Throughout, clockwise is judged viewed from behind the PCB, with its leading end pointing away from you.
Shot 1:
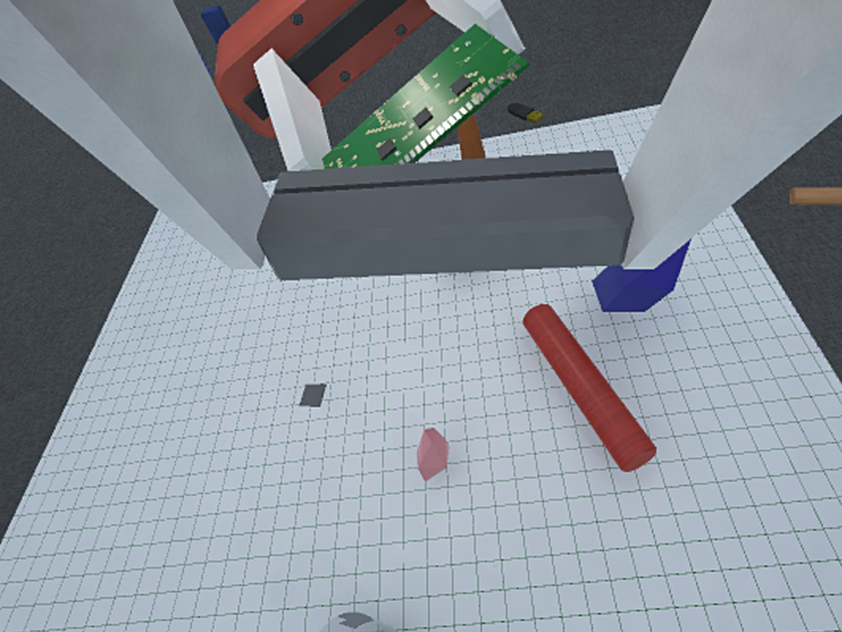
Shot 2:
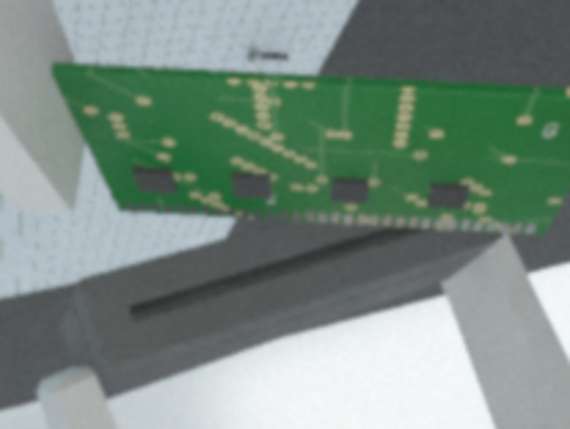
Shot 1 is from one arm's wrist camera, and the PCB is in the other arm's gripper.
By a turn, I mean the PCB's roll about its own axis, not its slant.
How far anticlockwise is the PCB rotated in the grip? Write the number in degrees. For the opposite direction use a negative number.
-3
